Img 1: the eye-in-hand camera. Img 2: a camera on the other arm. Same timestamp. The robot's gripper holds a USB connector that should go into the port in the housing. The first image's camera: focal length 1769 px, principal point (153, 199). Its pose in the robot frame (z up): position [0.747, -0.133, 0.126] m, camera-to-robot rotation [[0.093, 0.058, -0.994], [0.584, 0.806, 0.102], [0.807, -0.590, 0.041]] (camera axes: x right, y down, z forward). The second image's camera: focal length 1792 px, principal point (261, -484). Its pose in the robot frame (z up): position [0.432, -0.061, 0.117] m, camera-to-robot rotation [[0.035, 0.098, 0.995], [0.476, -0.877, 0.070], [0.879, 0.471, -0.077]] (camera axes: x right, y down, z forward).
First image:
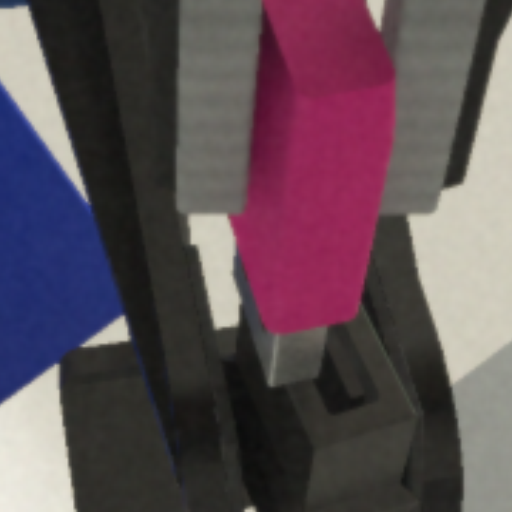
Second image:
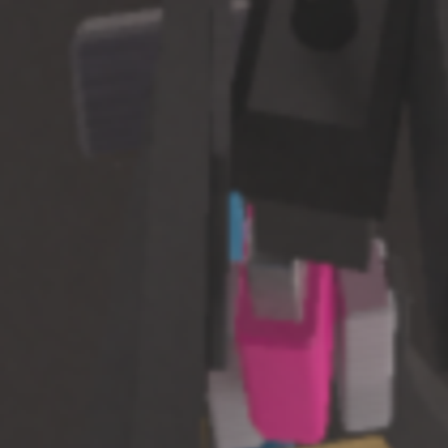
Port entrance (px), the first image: (327, 349)
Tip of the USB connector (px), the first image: (274, 324)
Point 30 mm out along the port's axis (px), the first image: (363, 144)
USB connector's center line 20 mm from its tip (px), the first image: (293, 191)
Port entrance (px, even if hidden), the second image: (329, 168)
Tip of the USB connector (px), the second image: (277, 199)
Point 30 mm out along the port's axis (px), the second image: (334, 300)
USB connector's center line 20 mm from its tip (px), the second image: (287, 288)
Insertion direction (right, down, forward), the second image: [-0.04, -0.70, -0.71]
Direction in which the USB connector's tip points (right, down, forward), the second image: [-0.05, -0.70, -0.71]
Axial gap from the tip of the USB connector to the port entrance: 3 mm
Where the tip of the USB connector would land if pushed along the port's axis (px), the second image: (276, 186)
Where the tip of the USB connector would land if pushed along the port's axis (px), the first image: (272, 340)
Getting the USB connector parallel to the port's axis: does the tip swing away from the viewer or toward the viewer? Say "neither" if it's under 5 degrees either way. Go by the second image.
neither
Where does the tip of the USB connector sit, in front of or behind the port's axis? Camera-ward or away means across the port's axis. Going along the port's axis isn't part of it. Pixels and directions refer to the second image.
In front
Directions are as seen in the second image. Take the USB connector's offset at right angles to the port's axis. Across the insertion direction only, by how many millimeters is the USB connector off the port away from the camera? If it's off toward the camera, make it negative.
-1 mm
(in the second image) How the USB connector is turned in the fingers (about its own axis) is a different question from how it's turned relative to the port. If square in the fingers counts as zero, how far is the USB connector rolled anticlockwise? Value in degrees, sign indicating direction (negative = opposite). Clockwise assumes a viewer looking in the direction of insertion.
14
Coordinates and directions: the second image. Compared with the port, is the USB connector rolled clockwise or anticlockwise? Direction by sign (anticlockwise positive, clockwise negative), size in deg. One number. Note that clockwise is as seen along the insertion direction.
-6
